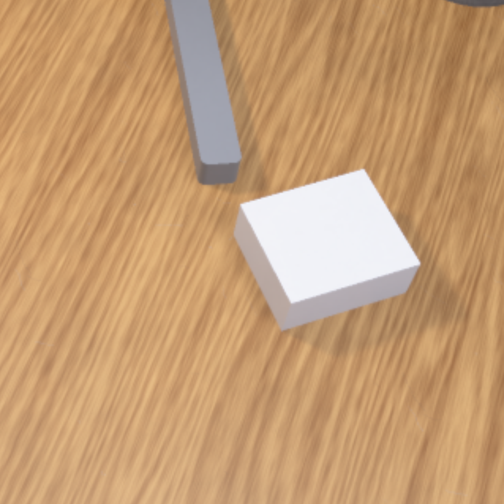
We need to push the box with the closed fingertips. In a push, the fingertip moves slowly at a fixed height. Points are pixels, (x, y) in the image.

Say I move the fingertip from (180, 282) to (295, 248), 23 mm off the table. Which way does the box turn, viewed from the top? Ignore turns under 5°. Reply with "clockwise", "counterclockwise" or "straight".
straight
